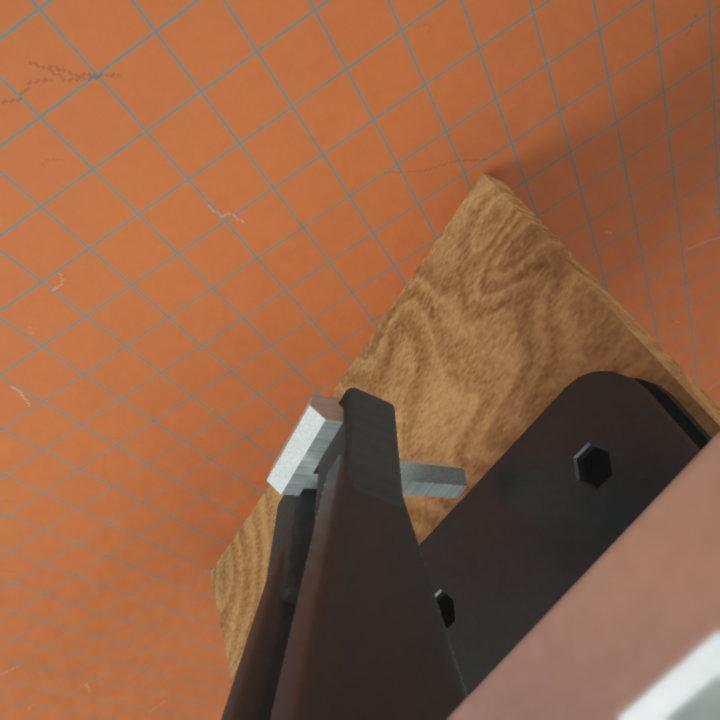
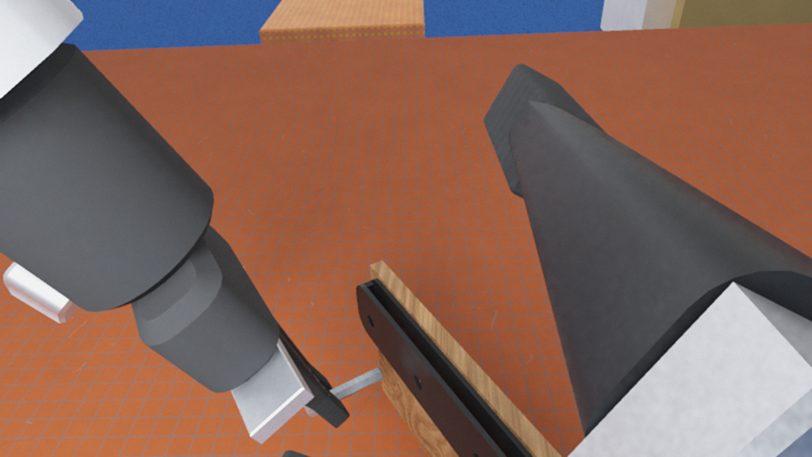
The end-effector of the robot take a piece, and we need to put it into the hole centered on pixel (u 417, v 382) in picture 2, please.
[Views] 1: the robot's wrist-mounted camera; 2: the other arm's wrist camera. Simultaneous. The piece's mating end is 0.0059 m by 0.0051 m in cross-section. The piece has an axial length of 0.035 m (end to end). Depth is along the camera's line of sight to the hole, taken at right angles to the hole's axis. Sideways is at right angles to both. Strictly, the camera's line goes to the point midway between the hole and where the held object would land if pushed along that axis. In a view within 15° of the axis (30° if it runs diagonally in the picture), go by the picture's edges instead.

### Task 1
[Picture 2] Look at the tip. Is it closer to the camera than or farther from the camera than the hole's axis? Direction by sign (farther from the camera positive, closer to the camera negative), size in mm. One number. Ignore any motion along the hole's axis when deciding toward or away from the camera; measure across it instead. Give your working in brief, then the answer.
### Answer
Picture 2: tip at (380, 373), hole at (417, 382)
Picture 1: tip at (456, 480), hole at (442, 610)
Let g be the gap along the axis, d the offset away from picture 2's camera, and s the offset downward in picture 2
s ≈ -10.1 mm
In picture 2 it looks 12.6 mm out along the axis: 0.95 g + 0.31 d + 0.01 s = 12.6
In picture 1 it looks -20.2 mm across the axis (down is positive): -0.99 d - 0.16 s = -20.2
Solving: g = 6.2 mm, d = 22.0 mm
Answer: 22.0

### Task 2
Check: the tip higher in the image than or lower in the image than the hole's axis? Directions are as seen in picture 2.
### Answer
higher

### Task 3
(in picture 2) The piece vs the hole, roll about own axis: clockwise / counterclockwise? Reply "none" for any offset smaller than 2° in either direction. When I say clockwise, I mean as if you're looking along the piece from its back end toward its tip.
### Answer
counterclockwise

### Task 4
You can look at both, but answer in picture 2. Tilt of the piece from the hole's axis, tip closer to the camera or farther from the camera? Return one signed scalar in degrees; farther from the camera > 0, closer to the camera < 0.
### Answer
0
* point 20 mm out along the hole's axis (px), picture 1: (351, 616)
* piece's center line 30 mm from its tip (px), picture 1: (306, 468)
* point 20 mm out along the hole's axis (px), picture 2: (373, 405)
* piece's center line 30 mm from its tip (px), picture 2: (317, 404)
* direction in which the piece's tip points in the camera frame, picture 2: [0.86, -0.33, 0.39]
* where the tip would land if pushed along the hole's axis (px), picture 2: (393, 367)
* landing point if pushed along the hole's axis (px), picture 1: (481, 482)
